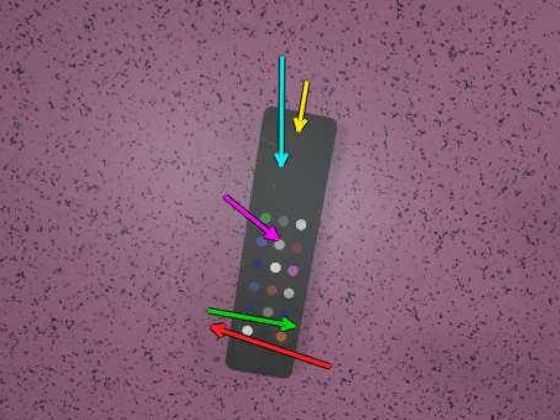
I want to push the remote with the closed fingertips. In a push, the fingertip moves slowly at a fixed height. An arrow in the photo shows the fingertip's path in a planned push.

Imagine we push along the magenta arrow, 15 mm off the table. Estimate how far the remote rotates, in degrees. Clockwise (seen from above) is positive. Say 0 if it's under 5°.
11
